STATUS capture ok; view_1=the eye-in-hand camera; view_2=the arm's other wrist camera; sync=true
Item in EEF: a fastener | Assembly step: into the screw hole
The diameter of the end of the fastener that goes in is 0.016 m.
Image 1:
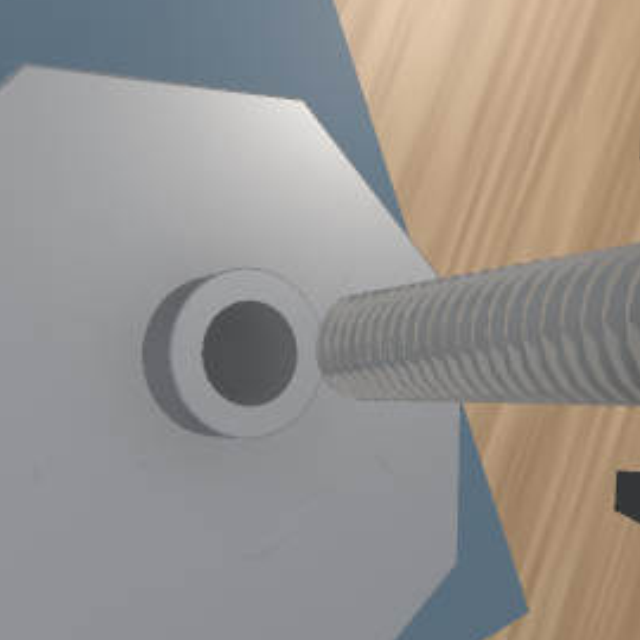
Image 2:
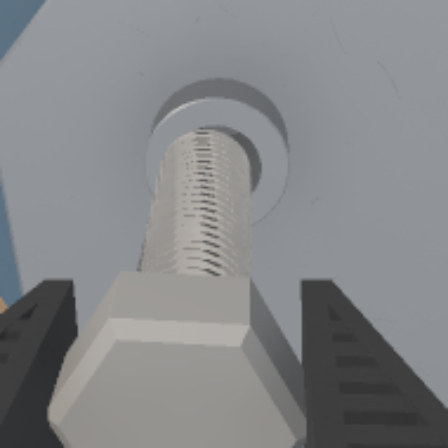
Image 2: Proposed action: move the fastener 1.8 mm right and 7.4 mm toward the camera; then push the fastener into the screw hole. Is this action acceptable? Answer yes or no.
No. That move goes the wrong way. Shift the fastener 1.8 mm right and 7.4 mm away from the camera. Then guide it straight in.

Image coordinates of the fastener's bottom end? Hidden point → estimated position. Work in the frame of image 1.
x=360, y=347

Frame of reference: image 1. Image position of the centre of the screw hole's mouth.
x=250, y=353

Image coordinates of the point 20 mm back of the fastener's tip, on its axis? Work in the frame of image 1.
x=447, y=340

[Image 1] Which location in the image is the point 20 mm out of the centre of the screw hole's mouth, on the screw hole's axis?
x=312, y=347

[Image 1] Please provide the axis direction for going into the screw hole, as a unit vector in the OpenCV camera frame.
[-0.35, -0.06, 0.94]

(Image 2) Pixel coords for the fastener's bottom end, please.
x=205, y=170

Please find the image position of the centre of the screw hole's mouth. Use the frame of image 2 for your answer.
x=216, y=168

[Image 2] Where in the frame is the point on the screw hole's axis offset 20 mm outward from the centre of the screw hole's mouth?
x=211, y=210

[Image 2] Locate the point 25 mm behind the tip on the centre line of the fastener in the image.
x=198, y=233

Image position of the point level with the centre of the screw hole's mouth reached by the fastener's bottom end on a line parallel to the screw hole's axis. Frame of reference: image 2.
x=211, y=131

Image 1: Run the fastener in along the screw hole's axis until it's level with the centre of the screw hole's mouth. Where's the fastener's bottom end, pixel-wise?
x=291, y=353
